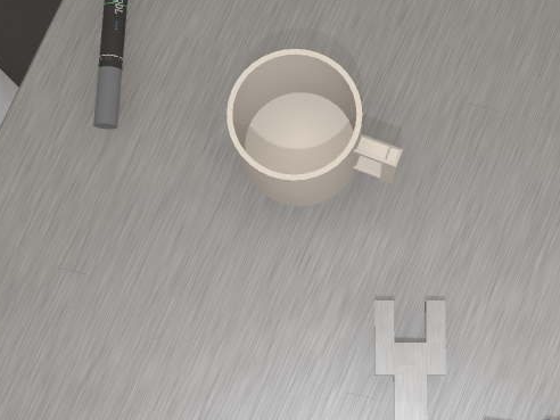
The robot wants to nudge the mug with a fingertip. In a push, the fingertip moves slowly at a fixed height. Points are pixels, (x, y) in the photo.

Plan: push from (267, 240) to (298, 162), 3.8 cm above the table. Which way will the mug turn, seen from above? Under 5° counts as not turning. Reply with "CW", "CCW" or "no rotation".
no rotation
